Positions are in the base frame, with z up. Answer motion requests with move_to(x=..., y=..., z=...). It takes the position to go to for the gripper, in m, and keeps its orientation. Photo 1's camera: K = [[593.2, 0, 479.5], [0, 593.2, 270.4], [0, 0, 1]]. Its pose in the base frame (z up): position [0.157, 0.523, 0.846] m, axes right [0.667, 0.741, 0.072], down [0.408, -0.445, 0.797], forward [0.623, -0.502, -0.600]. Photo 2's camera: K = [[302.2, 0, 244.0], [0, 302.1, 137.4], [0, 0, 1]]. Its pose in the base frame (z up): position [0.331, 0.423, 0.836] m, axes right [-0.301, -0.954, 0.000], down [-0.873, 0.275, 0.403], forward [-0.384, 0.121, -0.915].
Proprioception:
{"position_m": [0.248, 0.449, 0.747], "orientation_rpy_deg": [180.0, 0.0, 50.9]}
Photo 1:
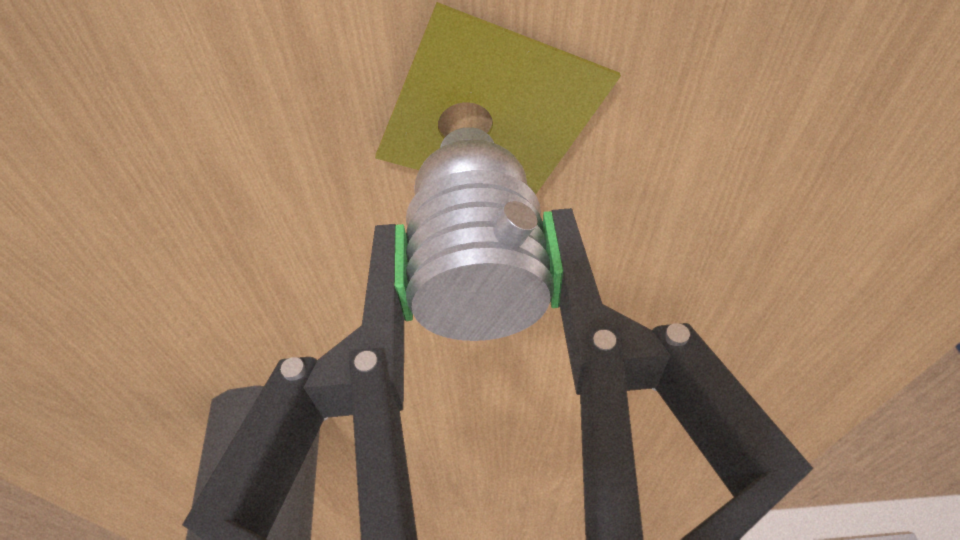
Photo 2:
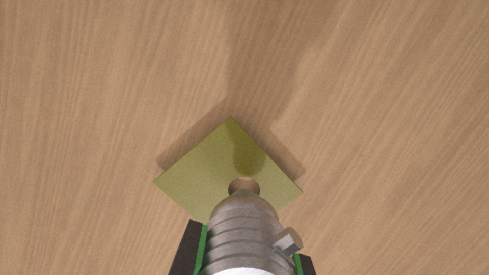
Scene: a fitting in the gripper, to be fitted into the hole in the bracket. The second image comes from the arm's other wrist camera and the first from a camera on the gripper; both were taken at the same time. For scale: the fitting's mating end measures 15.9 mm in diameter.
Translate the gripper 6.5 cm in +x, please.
move_to(x=0.313, y=0.449, z=0.747)
